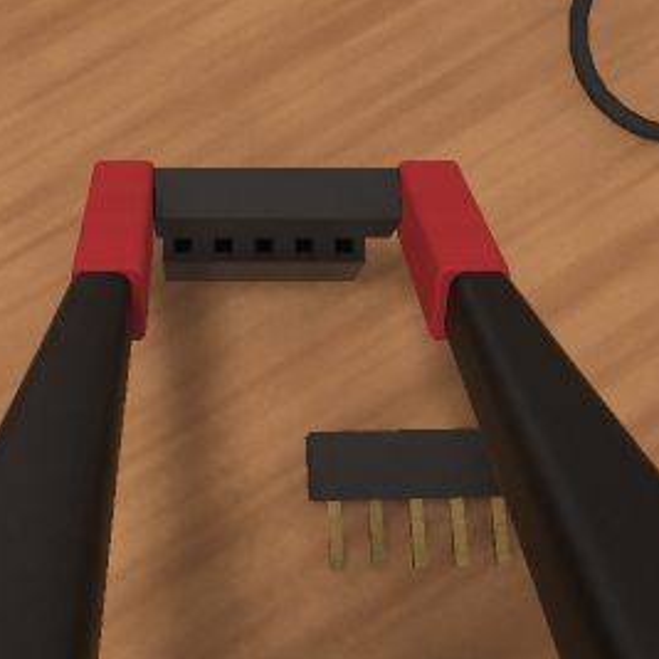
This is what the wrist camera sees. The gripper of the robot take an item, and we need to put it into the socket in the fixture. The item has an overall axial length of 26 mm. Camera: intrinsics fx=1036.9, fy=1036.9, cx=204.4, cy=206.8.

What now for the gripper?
It's lined up and straight, so guide it straight in.
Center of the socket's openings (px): (263, 243)
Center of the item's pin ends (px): (268, 232)
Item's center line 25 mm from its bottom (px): (277, 194)
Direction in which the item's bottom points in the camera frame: [0.00, 0.28, 0.96]
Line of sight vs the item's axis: 15°
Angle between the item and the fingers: 44°
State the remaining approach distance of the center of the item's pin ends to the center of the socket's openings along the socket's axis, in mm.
Unclear from nearly end-on: roughly 0 to 19 mm. A look from the side would help.
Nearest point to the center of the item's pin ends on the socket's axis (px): (266, 231)
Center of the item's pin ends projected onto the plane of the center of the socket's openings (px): (265, 243)
